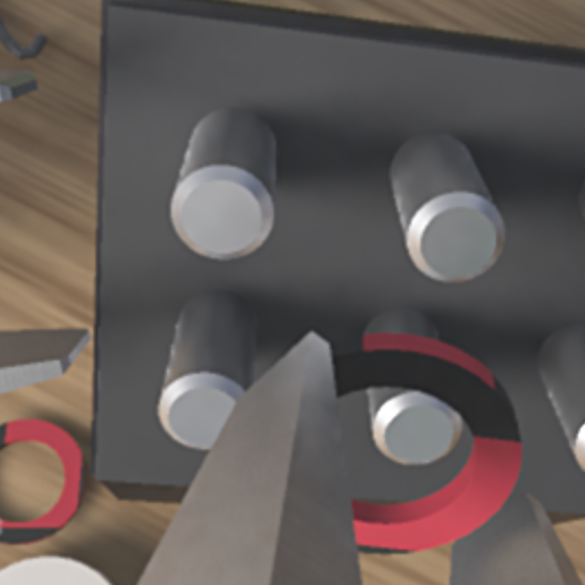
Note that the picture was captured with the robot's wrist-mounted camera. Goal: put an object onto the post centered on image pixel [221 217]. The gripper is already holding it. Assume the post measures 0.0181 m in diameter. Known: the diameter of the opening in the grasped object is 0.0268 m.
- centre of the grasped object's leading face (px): (385, 440)
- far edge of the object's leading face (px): (381, 534)
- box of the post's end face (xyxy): [181, 180, 261, 253]
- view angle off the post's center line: 23°
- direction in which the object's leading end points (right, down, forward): [0.01, -0.51, 0.86]
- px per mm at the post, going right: 5.7
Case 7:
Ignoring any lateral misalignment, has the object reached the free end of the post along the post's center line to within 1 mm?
no
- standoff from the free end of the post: 38 mm
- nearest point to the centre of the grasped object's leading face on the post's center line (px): (203, 324)
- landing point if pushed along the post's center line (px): (368, 318)
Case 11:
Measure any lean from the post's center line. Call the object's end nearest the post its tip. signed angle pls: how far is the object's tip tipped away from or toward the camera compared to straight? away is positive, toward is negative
-5°
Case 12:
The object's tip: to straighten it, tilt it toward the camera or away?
Away, by 5°.
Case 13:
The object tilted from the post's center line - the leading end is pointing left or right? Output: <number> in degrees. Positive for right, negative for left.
+4
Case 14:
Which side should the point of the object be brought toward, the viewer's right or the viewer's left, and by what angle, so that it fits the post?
The viewer's left, 4°
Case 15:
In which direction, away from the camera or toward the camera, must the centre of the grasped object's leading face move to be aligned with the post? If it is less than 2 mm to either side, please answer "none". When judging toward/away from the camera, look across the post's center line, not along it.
toward
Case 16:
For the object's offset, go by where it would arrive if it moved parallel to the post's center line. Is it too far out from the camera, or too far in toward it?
Too far out from the camera, 21 mm.
